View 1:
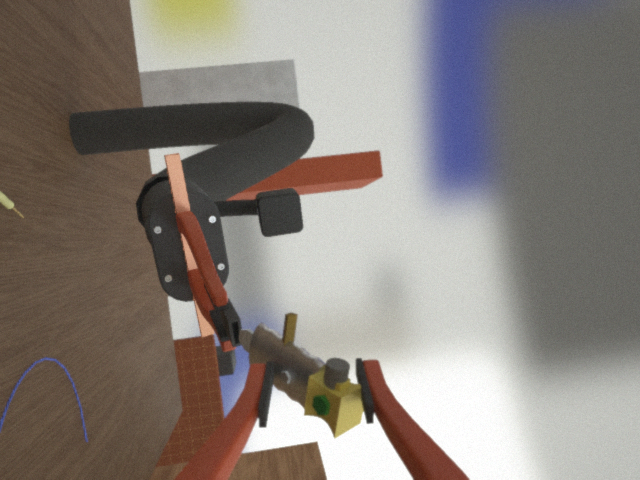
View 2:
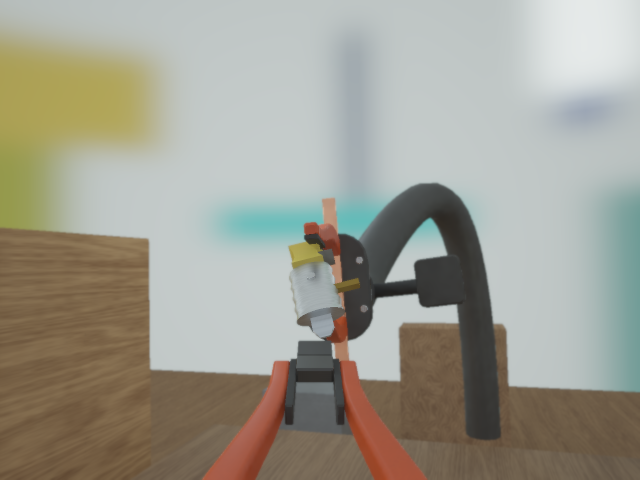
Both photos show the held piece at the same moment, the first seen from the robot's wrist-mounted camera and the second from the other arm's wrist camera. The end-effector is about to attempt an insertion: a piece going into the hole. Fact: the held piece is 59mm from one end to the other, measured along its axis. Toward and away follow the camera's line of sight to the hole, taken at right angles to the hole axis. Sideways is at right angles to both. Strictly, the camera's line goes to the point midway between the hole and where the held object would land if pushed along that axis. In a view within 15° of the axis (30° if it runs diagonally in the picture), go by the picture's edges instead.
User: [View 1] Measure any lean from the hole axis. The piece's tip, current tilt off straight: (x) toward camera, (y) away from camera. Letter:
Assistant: x
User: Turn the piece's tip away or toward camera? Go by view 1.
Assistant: away
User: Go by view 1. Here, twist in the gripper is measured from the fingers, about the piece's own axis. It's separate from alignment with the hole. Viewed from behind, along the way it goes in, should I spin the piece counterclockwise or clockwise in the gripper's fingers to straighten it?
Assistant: counterclockwise
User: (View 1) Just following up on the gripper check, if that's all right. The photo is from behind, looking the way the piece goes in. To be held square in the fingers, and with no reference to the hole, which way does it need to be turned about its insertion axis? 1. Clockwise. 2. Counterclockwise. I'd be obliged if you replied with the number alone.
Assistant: 2
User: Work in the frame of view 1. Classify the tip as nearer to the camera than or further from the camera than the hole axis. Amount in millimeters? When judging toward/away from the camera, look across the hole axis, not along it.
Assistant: 4.2 mm nearer
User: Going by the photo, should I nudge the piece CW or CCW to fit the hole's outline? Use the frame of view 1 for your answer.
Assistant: Nudge it 13° CCW.
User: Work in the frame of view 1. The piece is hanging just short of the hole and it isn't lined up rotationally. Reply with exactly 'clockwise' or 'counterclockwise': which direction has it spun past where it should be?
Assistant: clockwise
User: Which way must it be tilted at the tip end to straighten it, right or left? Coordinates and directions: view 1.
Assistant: right
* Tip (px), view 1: [239, 334]
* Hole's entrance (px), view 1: [236, 332]
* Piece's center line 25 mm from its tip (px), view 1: [281, 363]
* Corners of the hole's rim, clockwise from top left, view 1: [231, 322], [237, 321], [241, 342], [235, 344]
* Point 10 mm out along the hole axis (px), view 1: [241, 343]
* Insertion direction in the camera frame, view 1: [-0.36, -0.26, 0.90]
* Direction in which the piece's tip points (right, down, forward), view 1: [-0.70, -0.29, 0.65]
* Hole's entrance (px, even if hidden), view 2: [314, 347]
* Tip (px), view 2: [325, 336]
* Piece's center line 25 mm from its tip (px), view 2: [315, 296]
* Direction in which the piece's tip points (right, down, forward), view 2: [0.15, 0.56, -0.81]
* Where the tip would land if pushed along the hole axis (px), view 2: [326, 347]
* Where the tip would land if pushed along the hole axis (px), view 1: [234, 323]
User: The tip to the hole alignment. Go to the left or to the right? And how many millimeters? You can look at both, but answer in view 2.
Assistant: 4.3 mm left
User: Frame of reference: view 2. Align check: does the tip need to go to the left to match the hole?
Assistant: Yes
